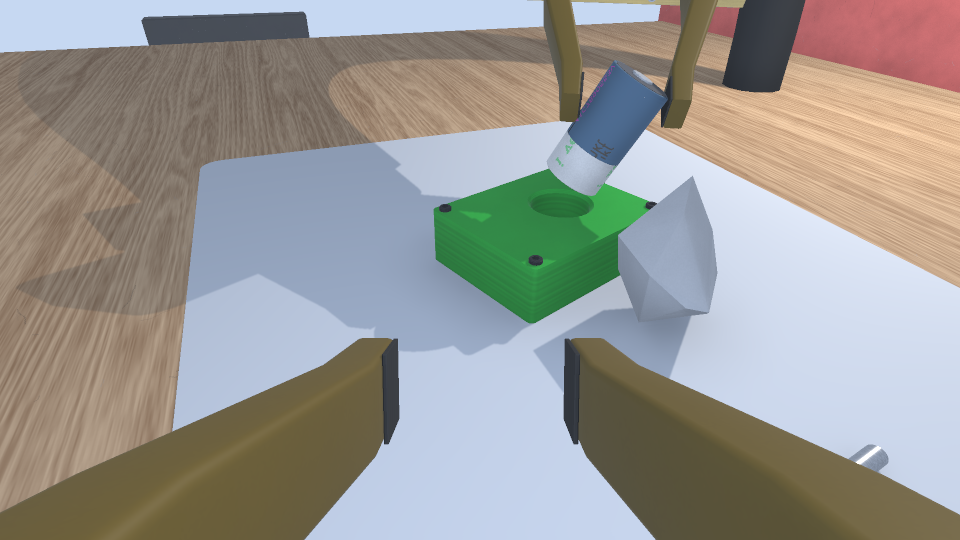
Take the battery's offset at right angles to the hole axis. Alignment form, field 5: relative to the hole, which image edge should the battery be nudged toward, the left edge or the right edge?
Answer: Left edge
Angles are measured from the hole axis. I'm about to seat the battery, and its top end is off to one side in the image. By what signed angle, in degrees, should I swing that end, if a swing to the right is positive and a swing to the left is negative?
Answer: -28°
